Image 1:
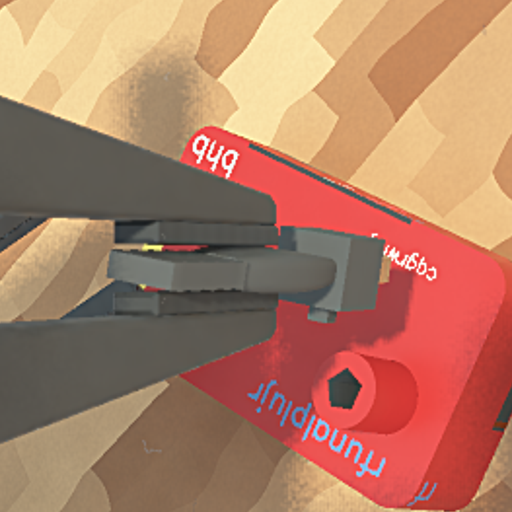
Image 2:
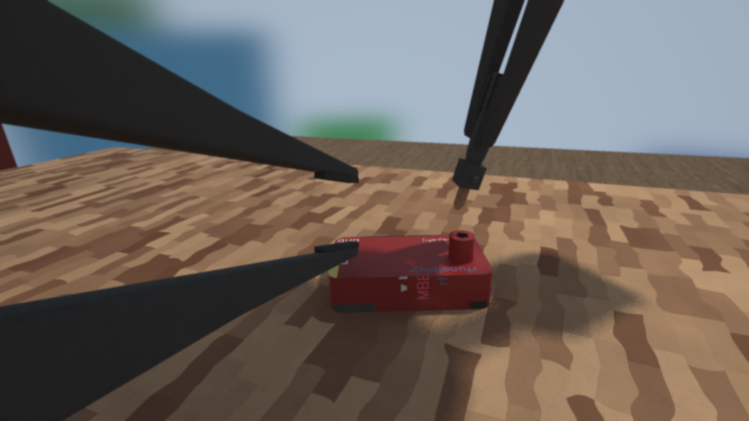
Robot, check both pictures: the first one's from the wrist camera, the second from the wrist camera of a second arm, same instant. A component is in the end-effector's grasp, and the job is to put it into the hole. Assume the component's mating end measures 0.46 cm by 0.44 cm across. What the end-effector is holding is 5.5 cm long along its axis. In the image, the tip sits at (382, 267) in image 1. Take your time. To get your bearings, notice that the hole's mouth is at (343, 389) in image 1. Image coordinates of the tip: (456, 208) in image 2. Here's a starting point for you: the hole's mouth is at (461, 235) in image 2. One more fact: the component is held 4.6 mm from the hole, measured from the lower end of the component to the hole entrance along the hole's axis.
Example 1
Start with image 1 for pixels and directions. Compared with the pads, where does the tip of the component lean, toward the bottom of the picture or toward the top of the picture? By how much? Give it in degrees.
0 degrees

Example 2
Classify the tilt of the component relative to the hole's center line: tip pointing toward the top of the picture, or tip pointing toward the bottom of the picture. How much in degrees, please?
up, 8 degrees

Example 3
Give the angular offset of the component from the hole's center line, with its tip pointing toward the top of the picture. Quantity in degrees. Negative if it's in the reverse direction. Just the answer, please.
+8

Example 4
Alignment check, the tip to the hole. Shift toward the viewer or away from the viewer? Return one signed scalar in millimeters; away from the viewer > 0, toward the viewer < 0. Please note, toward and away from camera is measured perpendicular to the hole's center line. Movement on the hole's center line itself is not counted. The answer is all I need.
+4.8

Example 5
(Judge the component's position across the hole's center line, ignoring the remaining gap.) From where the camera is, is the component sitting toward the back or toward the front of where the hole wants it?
front
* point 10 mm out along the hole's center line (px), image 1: (296, 381)
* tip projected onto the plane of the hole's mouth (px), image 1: (402, 273)
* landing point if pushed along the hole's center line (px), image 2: (456, 219)
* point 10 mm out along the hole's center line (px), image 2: (463, 210)
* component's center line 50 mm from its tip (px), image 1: (169, 269)

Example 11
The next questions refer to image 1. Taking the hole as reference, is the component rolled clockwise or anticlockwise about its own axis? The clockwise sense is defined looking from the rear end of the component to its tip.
anticlockwise

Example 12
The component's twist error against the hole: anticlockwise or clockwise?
The twist error is anticlockwise.

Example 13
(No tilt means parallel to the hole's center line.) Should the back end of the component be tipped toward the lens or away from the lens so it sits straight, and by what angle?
Away from the lens, 13°

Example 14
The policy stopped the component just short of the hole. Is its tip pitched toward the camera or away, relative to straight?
Its tip is pitched away from the camera.
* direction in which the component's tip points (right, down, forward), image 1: [0.41, 0.00, 0.91]
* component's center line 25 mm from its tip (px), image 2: (476, 152)
